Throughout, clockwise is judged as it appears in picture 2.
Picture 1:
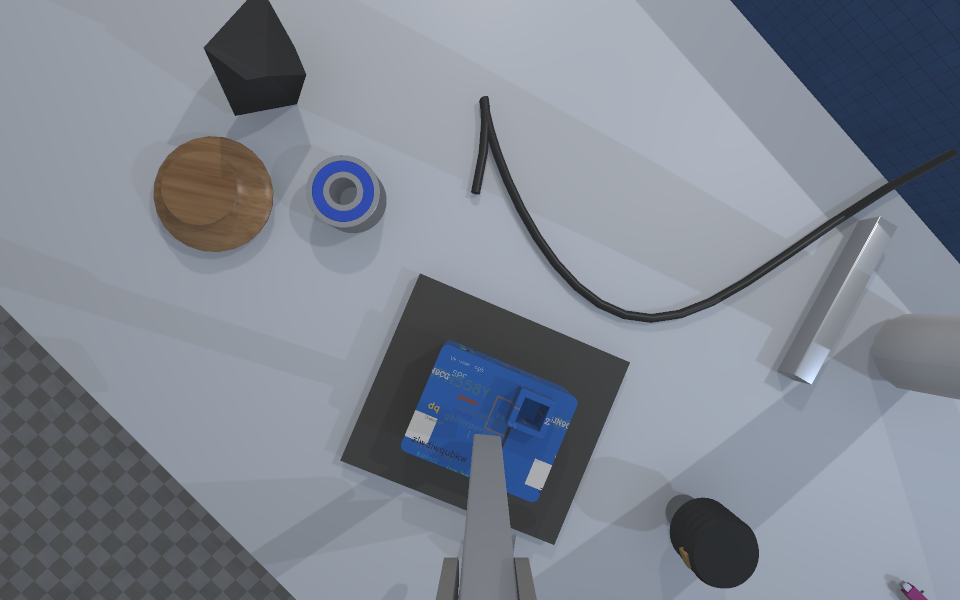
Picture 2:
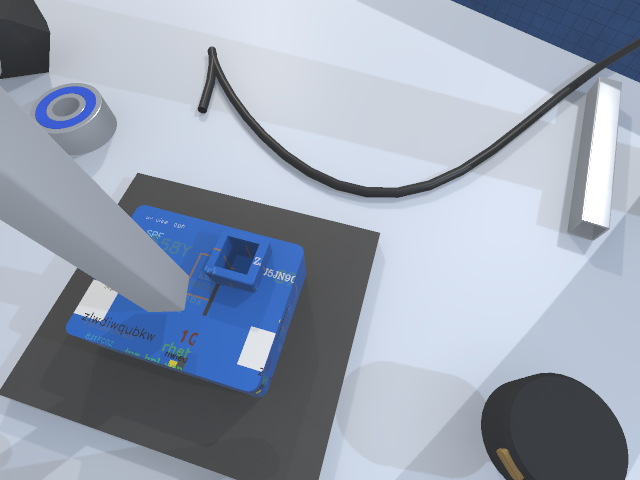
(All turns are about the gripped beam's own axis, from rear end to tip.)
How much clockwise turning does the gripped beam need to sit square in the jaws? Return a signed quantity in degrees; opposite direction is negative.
-5.5
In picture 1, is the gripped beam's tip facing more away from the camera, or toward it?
Away
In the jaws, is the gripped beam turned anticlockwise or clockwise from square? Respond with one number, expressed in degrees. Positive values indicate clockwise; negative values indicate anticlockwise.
5.5
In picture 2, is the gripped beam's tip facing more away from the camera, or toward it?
Away
